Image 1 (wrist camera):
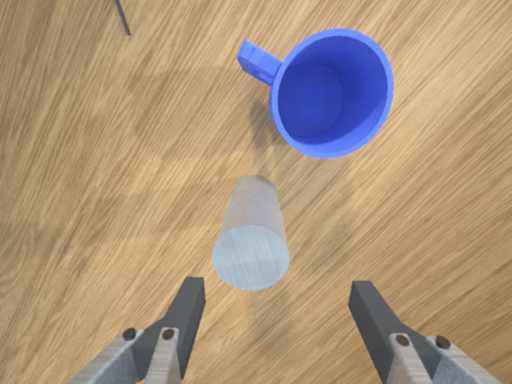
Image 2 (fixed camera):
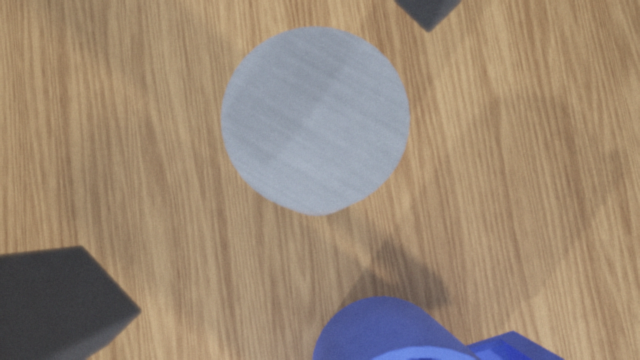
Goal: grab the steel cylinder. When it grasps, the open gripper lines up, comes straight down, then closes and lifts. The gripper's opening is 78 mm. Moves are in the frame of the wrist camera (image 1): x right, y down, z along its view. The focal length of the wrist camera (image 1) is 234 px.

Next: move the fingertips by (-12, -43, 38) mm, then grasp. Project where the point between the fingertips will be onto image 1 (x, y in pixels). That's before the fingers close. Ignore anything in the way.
(254, 207)

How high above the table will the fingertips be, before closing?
94 mm

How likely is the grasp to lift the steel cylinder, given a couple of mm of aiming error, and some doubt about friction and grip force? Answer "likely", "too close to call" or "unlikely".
unlikely

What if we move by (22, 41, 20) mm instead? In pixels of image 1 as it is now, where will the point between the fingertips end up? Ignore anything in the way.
(309, 343)

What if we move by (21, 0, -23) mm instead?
(330, 314)

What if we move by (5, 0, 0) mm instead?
(287, 291)

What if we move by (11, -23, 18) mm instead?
(292, 241)

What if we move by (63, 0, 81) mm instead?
(339, 252)

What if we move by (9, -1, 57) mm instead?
(281, 259)

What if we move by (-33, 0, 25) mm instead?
(222, 275)

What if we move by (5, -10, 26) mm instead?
(281, 258)
